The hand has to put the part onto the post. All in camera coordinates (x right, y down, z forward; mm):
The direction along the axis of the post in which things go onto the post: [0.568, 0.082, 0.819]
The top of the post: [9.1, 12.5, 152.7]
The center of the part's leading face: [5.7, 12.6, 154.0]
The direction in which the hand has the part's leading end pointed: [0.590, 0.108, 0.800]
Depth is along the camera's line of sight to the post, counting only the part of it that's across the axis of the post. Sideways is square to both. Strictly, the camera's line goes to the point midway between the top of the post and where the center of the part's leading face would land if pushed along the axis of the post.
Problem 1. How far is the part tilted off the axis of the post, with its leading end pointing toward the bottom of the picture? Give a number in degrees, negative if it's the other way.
2
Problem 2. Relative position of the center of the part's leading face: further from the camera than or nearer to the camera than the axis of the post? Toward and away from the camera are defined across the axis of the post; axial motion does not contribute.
further
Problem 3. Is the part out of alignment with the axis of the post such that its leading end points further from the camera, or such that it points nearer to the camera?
nearer
